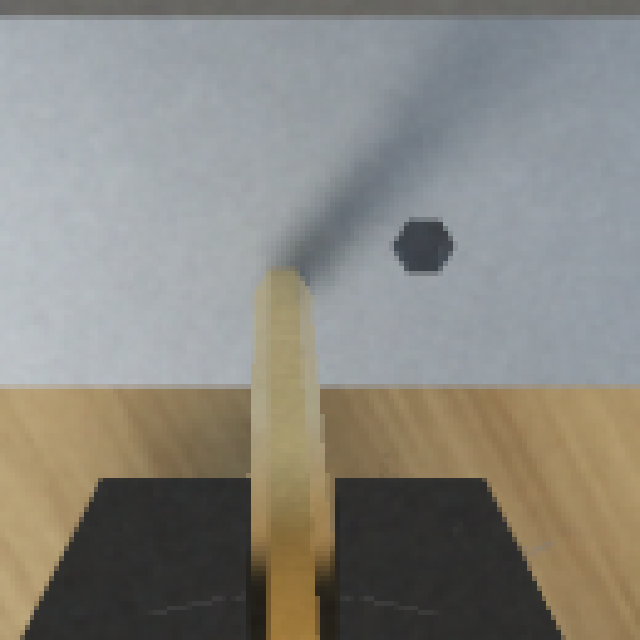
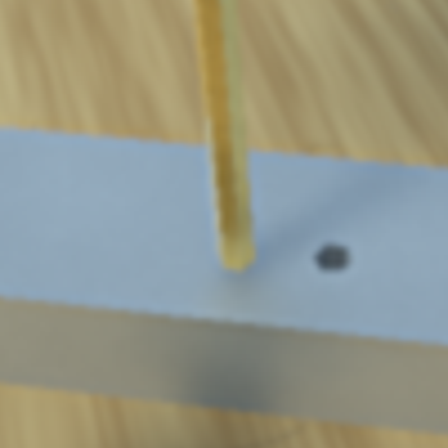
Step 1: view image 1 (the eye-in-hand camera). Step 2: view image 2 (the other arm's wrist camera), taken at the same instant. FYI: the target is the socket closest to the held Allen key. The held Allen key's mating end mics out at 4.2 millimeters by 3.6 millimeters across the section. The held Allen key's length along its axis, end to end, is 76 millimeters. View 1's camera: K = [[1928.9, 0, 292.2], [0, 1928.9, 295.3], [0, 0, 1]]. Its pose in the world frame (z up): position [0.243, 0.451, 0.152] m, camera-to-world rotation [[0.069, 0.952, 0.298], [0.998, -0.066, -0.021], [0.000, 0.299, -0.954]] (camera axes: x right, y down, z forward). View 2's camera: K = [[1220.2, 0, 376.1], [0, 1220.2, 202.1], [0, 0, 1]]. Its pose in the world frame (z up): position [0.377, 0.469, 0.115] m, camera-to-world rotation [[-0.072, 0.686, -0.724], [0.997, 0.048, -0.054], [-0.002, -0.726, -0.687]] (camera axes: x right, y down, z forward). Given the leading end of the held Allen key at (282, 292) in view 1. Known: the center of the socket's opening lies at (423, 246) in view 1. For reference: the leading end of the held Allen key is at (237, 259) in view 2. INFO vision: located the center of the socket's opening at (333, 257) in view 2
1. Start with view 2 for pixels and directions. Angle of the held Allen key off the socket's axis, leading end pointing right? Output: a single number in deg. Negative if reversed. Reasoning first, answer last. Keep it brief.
Leading end at (237, 259)
30 mm back along its center line: (217, 33)
If it were straight, that would be at (211, 38)
The difference has a component of 6.4 px right
At about 10.68 px/mm, that's 6.4 / 10.68 = 0.6 mm
Its tail end leans asin(0.6 / 30) = 1° that way, so its leading end points left
=> -1

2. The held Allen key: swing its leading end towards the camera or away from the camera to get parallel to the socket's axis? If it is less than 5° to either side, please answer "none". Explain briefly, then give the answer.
Leading end at (237, 259)
30 mm back along its center line: (217, 33)
If it were straight, that would be at (211, 38)
The difference has a component of 4.7 px away from the camera
At about 6.21 px/mm, that's 4.7 / 6.21 = 0.8 mm
Its tail end leans asin(0.8 / 30) = 2° that way, so its leading end points towards the camera
=> none

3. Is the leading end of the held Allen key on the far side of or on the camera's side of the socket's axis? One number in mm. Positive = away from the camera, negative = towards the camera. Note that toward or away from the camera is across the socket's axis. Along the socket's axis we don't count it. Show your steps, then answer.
View 2: leading end at (237, 259), socket at (333, 257)
View 1: leading end at (282, 292), socket at (423, 246)
Let g be the gap along the axis, d the offset away from view 2's camera, and s the offset to the right in view 2
s ≈ -10.7 mm
In view 2 it looks 0.2 mm out along the axis: 0.69 g + 0.72 d + 0.04 s = 0.2
In view 1 it looks 0.9 mm out along the axis: 0.28 g - 0.96 d - 0.01 s = 0.9
Solving: g = 1.4 mm, d = -0.4 mm
=> -0.4

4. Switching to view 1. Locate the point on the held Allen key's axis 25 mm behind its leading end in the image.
(285, 403)

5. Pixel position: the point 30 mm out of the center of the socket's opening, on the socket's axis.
(457, 388)

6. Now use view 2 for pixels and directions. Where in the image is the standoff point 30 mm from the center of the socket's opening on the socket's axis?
(325, 39)

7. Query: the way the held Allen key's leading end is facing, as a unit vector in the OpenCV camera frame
[-0.01, 0.74, 0.67]

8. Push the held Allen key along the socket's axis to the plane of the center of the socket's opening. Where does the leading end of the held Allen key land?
(238, 268)

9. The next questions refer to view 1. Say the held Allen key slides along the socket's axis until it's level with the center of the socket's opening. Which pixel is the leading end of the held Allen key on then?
(282, 286)

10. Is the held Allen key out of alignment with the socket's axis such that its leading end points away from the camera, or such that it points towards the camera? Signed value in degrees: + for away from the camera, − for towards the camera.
2

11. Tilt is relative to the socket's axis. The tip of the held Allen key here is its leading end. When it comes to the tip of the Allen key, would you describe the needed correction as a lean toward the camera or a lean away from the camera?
Toward
